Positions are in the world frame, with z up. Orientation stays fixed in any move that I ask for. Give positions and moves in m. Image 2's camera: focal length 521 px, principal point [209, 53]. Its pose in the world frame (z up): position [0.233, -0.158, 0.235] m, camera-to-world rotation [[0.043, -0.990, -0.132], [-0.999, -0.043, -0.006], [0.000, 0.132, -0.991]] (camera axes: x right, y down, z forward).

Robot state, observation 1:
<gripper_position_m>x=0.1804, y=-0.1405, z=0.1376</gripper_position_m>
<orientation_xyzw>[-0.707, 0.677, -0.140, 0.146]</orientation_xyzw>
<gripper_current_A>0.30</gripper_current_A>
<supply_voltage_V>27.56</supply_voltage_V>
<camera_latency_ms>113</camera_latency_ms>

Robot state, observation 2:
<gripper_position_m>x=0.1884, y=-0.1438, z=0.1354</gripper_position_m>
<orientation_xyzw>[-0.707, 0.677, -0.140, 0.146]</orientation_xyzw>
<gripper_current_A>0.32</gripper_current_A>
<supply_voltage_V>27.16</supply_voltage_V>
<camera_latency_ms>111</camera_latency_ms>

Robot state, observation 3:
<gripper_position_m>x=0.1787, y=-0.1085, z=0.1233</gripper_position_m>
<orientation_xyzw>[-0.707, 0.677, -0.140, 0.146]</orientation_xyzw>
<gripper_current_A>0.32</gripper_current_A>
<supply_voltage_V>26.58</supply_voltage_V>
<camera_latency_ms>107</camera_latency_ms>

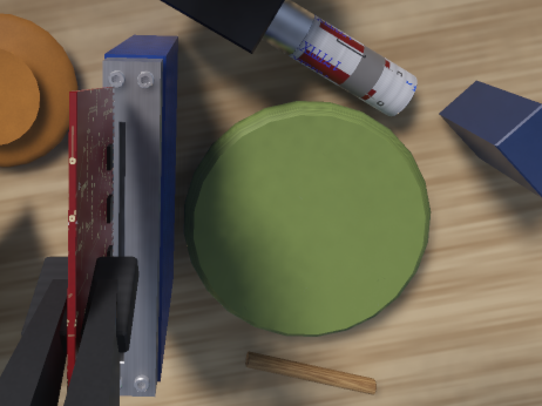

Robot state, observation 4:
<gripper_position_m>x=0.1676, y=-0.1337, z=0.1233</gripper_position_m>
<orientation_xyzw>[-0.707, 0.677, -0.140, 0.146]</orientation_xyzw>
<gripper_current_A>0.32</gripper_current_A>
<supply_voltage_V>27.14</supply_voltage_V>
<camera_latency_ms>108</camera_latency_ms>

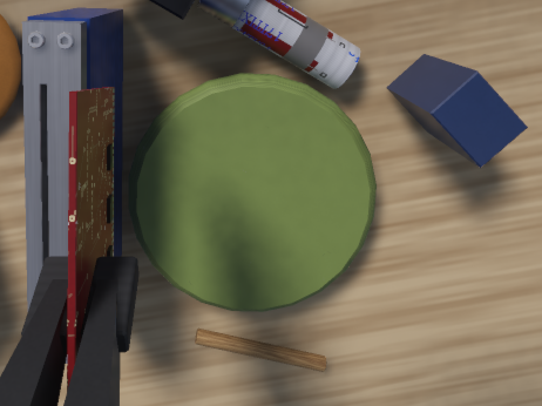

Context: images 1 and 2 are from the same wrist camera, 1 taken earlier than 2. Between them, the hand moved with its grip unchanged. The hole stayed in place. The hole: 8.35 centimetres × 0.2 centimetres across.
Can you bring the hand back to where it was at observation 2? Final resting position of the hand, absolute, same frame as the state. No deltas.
x=0.1884, y=-0.1438, z=0.1354
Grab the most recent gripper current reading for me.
0.32 A
